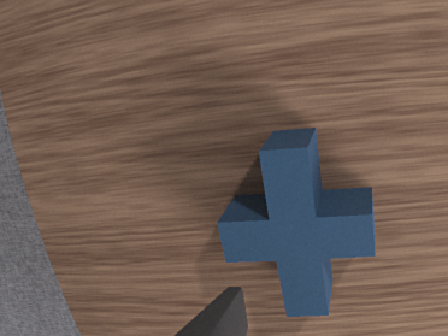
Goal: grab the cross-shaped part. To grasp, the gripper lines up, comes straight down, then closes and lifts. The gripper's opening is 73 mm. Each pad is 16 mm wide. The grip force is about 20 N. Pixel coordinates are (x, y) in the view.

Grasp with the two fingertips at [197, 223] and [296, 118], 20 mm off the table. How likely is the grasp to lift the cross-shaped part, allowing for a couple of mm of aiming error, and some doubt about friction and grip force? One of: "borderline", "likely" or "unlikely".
borderline
